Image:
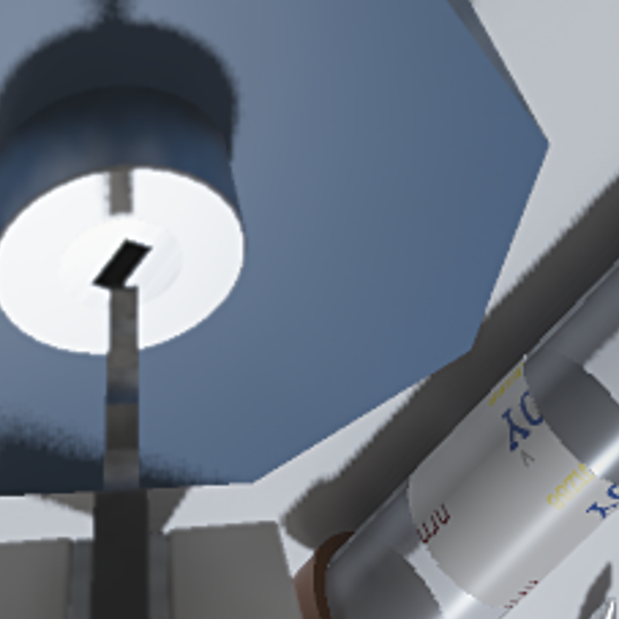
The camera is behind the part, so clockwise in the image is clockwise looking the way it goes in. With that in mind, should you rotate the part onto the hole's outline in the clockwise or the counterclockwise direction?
Rotate it in the clockwise direction.
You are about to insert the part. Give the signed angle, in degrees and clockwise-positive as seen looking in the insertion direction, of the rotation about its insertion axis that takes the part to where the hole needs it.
+31°
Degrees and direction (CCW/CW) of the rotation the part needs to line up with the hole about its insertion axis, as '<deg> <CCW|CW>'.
31 CW
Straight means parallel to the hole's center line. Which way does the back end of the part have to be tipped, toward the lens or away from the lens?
Away from the lens
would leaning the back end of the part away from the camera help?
yes
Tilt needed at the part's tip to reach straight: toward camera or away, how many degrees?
Toward, 4°
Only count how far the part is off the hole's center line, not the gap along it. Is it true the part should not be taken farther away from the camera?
No
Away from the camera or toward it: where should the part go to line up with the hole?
Away from it
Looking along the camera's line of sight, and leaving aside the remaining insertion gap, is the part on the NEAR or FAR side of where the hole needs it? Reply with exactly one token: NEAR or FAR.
NEAR
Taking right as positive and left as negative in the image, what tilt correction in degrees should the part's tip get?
-4°
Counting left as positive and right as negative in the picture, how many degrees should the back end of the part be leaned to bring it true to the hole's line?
-4°
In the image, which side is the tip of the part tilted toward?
Right
